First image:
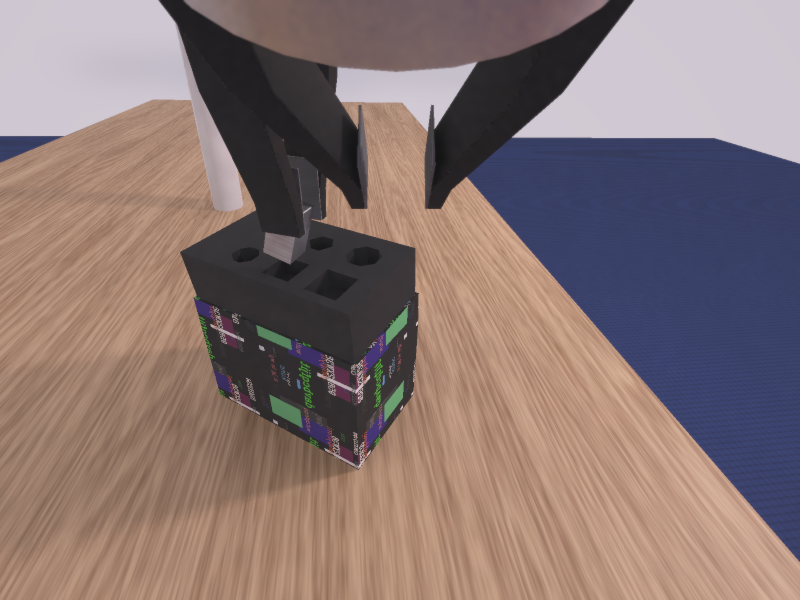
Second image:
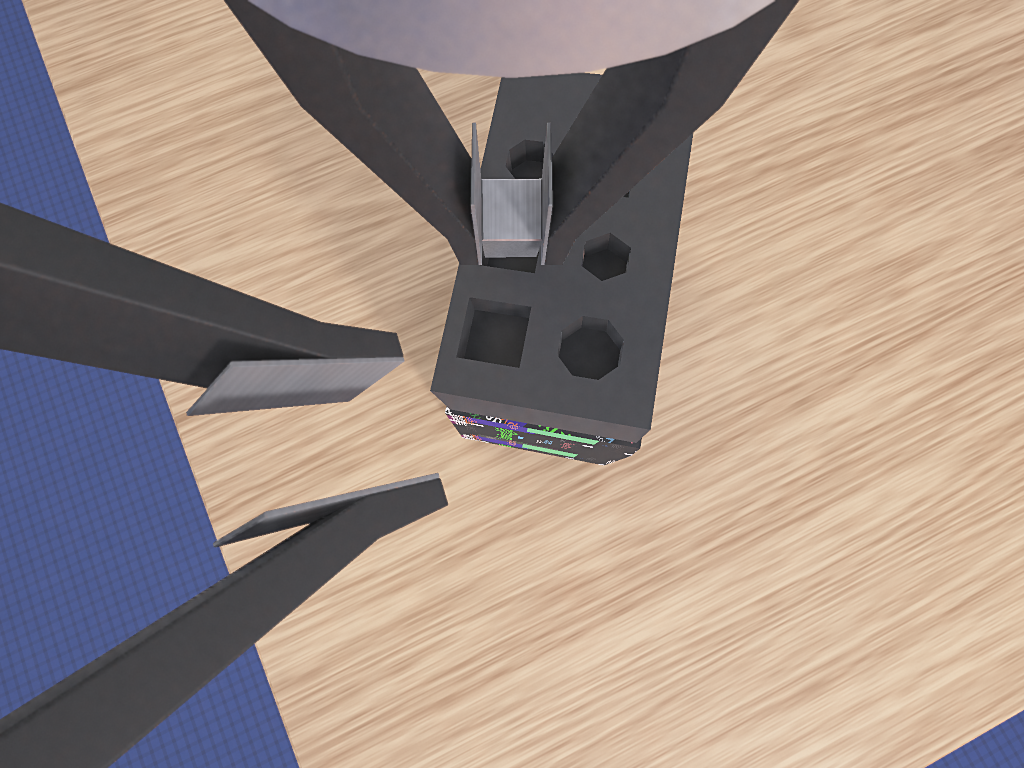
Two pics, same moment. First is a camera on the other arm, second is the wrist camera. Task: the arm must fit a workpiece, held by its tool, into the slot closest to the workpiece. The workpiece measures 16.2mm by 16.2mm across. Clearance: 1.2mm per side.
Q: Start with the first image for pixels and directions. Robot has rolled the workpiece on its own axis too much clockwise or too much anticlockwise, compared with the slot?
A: anticlockwise
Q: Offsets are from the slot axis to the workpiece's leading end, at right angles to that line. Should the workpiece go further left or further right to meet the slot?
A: left
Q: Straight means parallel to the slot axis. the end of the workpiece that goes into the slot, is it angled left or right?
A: left
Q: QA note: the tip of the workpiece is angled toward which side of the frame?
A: Left
